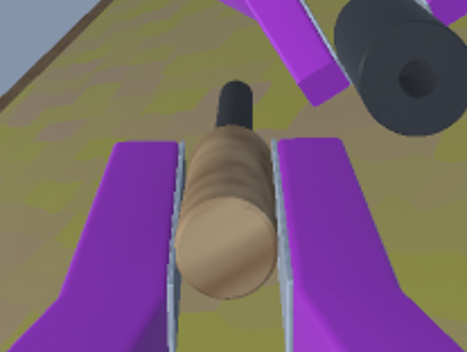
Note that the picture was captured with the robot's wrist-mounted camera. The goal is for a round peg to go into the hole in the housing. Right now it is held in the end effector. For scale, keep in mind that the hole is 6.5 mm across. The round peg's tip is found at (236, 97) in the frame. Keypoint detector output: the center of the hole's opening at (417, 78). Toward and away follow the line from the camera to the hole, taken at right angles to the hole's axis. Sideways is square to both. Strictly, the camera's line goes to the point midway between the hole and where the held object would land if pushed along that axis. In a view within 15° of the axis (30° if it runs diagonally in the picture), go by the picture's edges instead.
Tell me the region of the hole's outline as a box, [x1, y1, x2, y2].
[398, 59, 437, 98]

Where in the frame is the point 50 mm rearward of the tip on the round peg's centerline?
(226, 245)

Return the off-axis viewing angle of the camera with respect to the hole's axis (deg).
20.1°

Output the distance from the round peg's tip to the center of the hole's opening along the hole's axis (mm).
0.2 mm

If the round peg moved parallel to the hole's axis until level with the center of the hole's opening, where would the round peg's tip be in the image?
(236, 96)

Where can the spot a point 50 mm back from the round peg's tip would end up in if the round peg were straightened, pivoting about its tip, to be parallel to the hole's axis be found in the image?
(242, 236)

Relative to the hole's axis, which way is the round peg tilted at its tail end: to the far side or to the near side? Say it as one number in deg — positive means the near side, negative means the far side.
-0.2

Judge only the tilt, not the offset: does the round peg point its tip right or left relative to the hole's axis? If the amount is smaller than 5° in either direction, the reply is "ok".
ok

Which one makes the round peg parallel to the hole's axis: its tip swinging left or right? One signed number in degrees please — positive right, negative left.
-2.3
